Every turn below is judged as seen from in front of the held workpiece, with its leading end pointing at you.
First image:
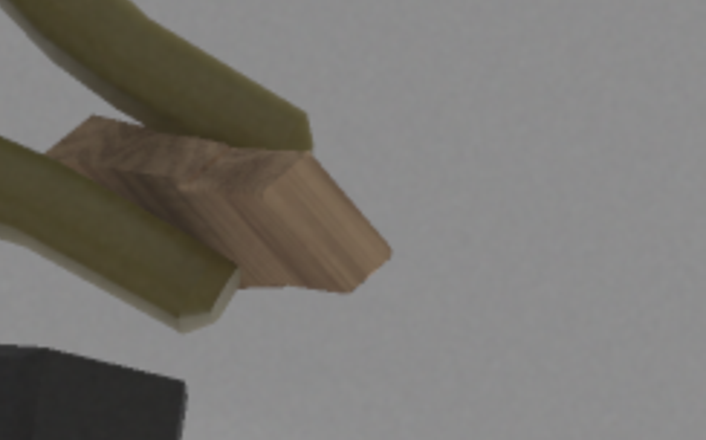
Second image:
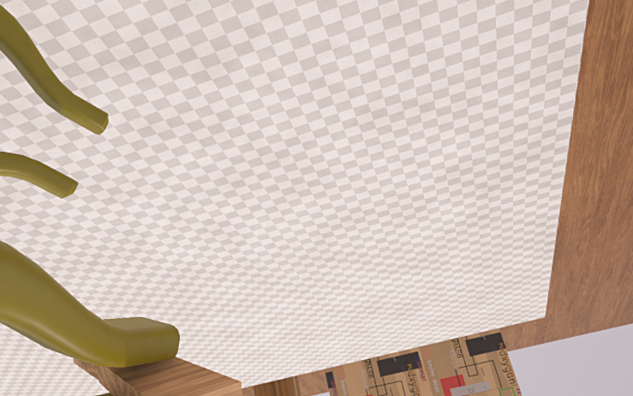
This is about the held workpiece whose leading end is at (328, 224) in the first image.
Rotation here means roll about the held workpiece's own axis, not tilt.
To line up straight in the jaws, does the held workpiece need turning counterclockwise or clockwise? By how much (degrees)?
counterclockwise, 16°
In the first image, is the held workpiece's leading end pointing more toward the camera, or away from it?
toward
